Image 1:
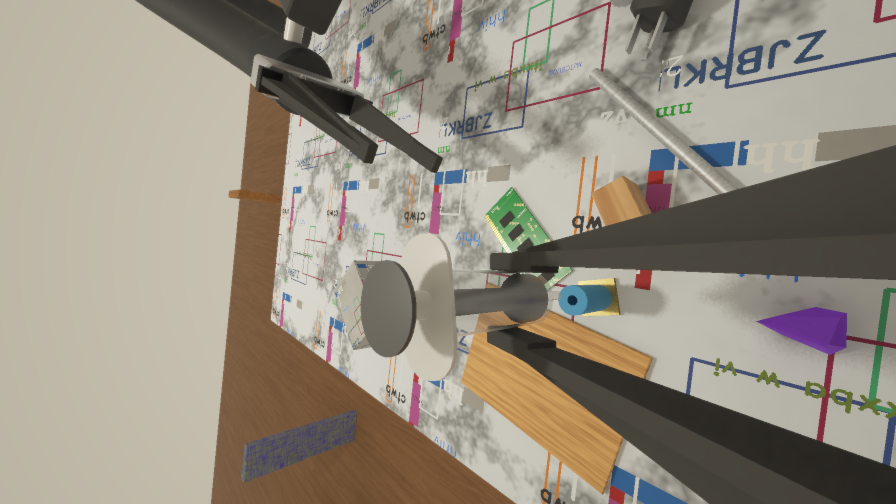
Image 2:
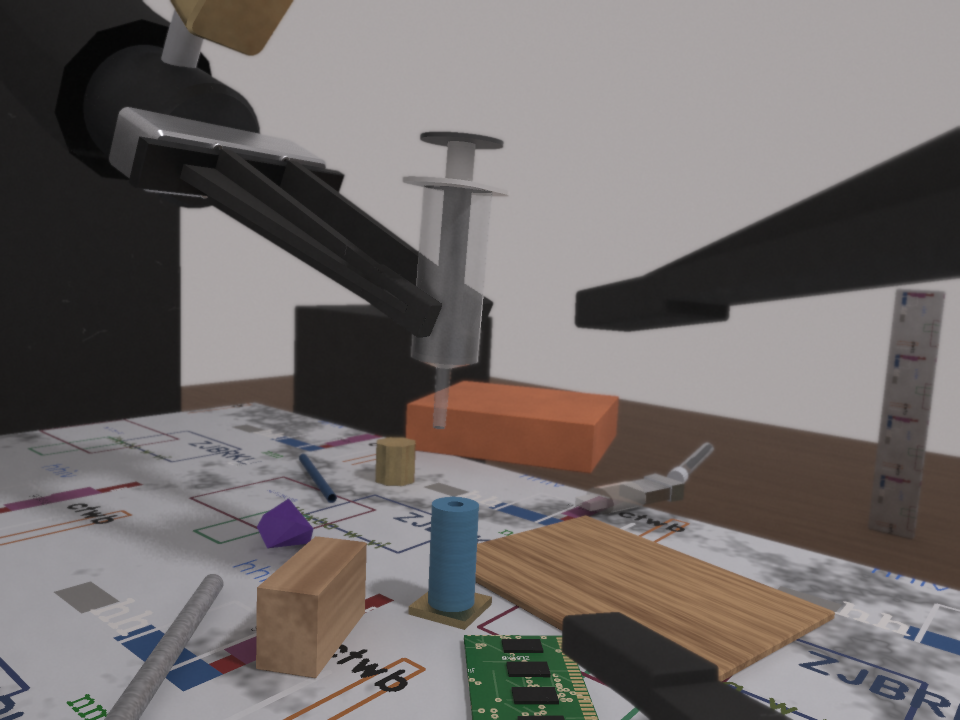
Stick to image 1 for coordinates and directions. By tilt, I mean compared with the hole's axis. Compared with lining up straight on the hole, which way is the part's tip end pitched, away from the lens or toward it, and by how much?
Toward the lens, 3°
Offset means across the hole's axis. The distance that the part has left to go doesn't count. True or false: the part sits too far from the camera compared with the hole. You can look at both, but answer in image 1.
False
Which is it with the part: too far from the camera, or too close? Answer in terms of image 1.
Too close to the camera, 6.1 mm.
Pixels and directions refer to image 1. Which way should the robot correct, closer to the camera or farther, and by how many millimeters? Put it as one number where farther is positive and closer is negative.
+6.1 mm
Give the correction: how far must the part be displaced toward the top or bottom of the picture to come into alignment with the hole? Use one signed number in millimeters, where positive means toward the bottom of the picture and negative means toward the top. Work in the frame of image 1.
+3.4 mm
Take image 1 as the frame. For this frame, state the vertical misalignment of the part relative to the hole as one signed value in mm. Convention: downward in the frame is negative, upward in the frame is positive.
+3.4 mm
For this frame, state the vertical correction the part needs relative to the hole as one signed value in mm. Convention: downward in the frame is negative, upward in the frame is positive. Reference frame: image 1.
-3.4 mm
